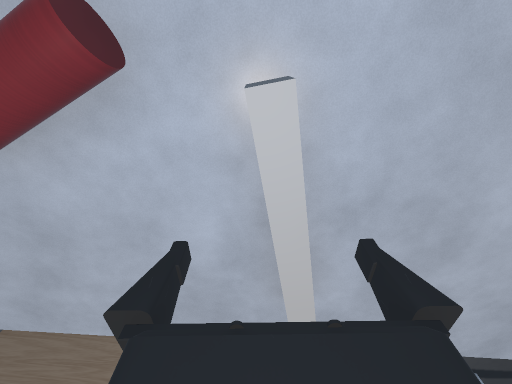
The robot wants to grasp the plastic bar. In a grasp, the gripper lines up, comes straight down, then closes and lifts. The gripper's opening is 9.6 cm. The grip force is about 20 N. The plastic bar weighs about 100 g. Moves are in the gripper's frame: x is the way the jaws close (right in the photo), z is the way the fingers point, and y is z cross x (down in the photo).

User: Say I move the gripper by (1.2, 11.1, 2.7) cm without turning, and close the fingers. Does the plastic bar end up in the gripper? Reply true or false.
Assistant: true

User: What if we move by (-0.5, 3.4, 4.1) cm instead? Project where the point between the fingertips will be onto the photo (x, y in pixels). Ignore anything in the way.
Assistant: (261, 243)

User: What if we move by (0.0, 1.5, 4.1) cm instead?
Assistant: (268, 225)

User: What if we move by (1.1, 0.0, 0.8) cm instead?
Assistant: (291, 239)

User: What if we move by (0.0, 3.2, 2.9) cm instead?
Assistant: (269, 253)
